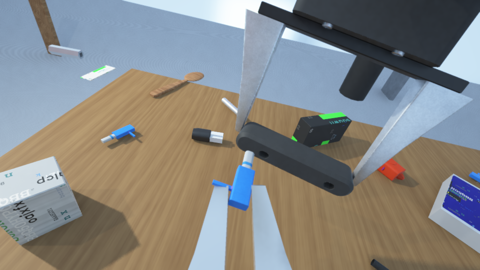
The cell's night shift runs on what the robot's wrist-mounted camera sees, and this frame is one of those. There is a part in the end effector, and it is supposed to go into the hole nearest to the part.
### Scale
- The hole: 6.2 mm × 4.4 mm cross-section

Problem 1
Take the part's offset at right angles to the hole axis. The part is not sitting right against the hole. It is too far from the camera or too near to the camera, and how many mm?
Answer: Too near to the camera, by 2.4 mm.
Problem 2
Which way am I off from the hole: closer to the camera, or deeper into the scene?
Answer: Closer to the camera.
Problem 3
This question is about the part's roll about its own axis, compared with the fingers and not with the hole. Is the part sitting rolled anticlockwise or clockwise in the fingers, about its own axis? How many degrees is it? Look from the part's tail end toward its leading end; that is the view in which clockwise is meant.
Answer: Unclear from this view: somewhere between 34° clockwise and 1° clockwise. I'd look again from closer, or from another side.
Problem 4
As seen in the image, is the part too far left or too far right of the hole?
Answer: Too far left
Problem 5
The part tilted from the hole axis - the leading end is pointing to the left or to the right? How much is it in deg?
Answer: 10° left
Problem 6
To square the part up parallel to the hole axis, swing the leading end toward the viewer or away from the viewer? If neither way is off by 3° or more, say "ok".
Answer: away
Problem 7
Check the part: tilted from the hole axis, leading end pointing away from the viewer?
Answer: no
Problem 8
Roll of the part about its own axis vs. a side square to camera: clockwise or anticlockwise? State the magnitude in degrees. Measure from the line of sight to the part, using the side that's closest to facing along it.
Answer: Can't tell exactly from this view: somewhere between 36° clockwise and 3° clockwise. A closer look or another angle would help.
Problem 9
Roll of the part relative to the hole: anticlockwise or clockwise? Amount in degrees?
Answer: Unclear from this view: probably between 31° clockwise and 2° anticlockwise. A closer look or another angle would help.
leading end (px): (249, 153)
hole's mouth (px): (263, 154)
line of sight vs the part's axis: 45°
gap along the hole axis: 7.5 mm
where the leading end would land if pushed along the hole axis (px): (253, 146)
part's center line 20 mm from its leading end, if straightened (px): (237, 176)
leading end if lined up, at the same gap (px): (260, 162)
